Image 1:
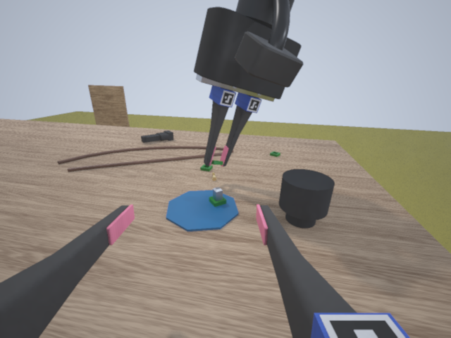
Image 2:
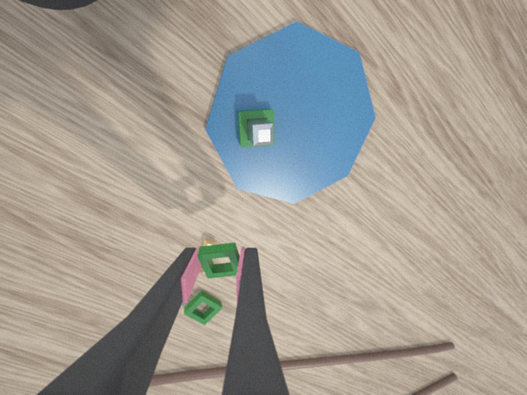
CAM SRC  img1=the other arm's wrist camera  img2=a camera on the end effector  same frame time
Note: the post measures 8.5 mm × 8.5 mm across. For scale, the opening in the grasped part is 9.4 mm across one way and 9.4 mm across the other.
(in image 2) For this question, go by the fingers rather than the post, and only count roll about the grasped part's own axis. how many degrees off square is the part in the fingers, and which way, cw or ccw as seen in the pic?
9° ccw
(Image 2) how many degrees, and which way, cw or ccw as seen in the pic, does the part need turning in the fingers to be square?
9° cw
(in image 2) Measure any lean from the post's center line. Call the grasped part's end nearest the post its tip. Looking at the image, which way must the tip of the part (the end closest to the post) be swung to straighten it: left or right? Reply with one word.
left
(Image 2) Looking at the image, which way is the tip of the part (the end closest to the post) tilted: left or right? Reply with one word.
right
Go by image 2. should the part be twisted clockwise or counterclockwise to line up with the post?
clockwise
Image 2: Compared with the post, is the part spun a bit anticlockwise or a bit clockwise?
anticlockwise
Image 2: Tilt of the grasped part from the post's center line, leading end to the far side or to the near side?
near side
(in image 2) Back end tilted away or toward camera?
away
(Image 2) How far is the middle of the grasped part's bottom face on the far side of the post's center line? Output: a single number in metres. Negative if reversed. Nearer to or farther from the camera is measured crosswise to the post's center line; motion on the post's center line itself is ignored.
0.041
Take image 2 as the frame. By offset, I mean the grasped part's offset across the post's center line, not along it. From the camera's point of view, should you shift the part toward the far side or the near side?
The near side
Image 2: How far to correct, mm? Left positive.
-35 mm
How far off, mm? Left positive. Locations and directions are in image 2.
35 mm
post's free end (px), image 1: [217, 188]
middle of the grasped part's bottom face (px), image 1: [214, 164]
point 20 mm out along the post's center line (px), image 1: [217, 172]
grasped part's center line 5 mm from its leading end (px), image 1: [215, 160]
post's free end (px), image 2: [264, 135]
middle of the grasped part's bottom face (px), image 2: [221, 256]
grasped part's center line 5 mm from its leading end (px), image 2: [220, 265]
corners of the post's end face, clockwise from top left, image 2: [258, 130], [269, 129], [270, 141], [258, 142]
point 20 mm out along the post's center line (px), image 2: [277, 148]
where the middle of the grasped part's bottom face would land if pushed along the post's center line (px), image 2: [219, 246]
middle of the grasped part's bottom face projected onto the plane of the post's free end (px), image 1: [214, 169]
